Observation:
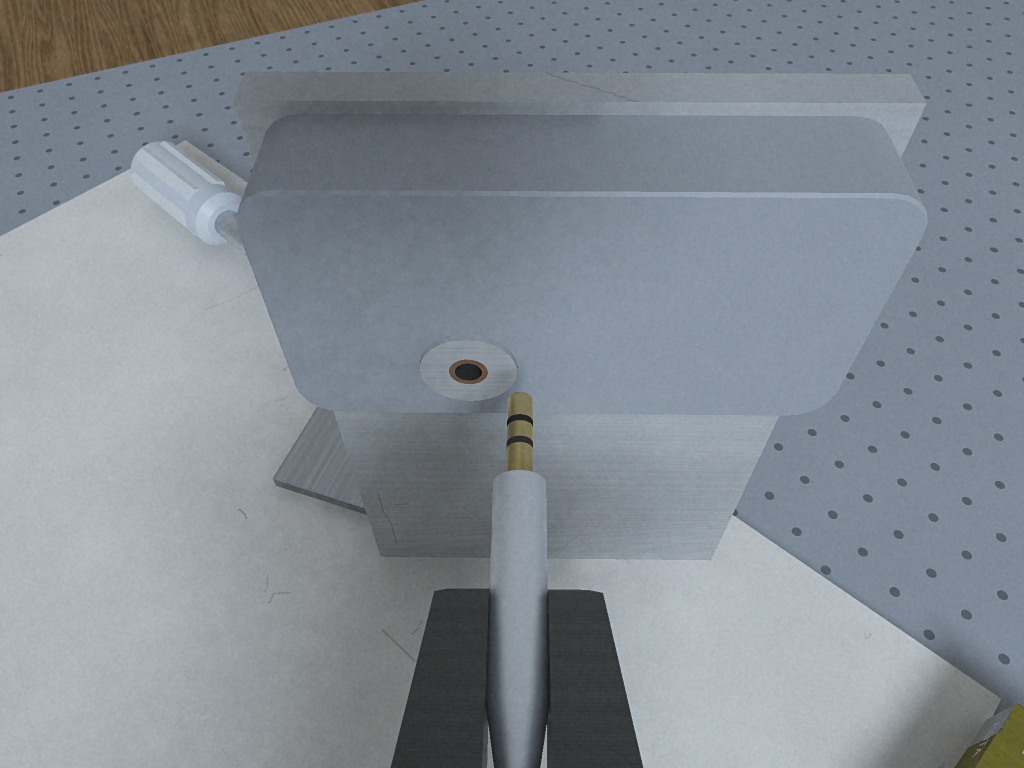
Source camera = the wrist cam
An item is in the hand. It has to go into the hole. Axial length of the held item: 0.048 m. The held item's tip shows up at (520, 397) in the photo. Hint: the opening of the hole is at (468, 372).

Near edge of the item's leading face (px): (520, 391)
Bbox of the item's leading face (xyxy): [511, 391, 528, 402]
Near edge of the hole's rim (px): (468, 363)
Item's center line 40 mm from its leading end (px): (517, 693)
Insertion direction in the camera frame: [0.01, -0.79, 0.61]
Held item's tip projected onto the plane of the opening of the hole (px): (520, 350)
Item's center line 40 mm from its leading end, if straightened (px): (517, 693)

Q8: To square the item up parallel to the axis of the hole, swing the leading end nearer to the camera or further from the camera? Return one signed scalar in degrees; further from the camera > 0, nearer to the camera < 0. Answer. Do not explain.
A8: 0

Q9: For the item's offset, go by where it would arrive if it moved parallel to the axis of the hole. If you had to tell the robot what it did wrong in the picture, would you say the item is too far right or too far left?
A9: I'd say it's too far right.

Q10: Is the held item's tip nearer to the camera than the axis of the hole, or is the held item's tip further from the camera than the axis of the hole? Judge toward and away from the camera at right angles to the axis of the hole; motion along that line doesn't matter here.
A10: Nearer

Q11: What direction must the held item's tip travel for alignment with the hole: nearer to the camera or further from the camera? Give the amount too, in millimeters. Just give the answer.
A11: Further, 5.5 mm
